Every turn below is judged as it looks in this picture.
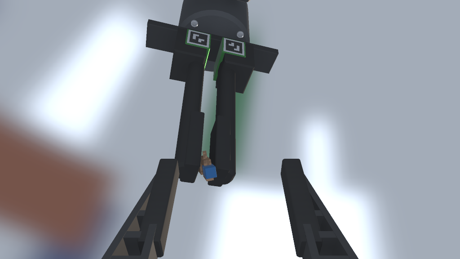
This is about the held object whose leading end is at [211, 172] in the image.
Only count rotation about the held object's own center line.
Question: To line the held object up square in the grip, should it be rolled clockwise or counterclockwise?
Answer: clockwise

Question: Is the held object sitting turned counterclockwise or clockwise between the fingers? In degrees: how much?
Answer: counterclockwise, 18.4°
